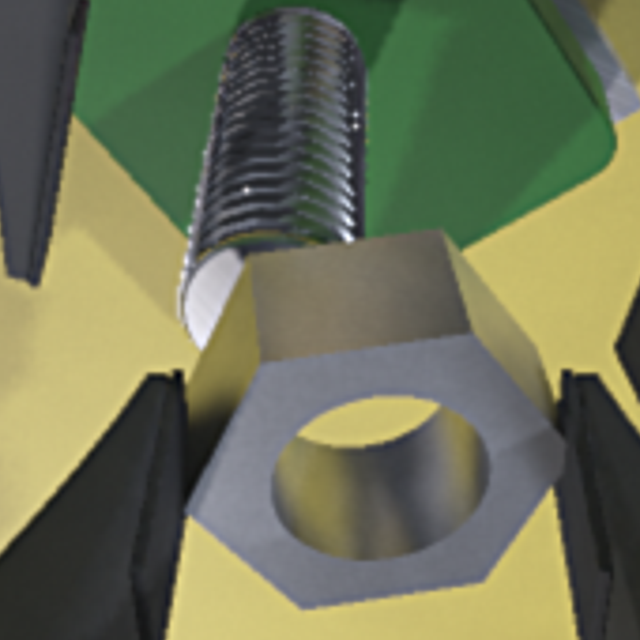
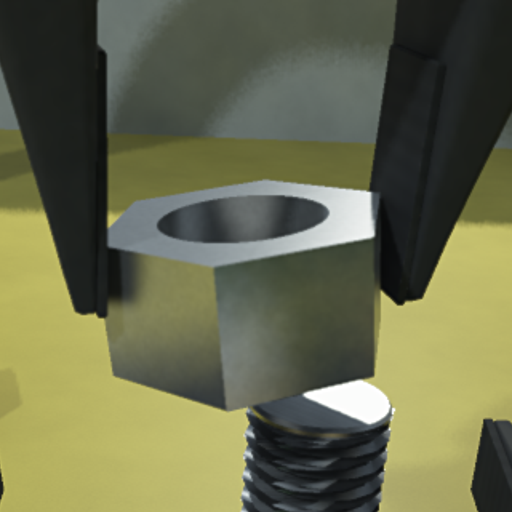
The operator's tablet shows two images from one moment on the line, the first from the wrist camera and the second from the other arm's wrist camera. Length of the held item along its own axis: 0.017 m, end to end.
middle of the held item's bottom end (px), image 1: (358, 370)
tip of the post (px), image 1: (271, 314)
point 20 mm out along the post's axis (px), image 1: (258, 439)
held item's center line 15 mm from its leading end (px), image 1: (378, 468)
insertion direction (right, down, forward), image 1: [0.00, -0.65, 0.76]
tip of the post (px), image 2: (320, 398)
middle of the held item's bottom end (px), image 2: (252, 347)
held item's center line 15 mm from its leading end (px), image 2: (244, 233)
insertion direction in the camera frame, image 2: [-0.05, 0.89, 0.45]
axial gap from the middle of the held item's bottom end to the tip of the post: 6.9 mm
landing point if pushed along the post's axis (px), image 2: (249, 396)
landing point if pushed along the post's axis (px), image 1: (359, 330)
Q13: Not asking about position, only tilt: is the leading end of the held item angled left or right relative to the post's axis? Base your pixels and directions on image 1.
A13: left
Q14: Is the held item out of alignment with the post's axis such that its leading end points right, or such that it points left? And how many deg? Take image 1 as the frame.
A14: left, 7.6 degrees
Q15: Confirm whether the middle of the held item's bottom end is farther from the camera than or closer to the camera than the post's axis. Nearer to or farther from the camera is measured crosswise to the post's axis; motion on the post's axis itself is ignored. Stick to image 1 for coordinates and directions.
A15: farther
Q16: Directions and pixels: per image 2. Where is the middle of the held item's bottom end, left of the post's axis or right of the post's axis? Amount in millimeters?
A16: left, 9.5 mm
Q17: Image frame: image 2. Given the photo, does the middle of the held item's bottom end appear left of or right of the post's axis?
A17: left
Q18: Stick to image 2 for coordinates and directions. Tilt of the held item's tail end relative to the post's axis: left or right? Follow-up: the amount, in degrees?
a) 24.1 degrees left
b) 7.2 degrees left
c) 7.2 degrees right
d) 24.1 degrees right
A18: b
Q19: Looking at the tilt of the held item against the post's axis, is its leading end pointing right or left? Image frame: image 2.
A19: right
